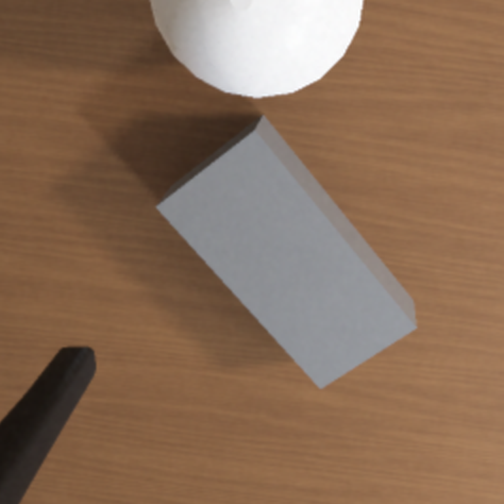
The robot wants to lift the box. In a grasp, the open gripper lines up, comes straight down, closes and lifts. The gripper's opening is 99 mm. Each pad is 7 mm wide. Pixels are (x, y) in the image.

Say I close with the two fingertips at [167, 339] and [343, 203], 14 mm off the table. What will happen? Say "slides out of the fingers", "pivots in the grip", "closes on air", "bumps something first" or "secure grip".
secure grip
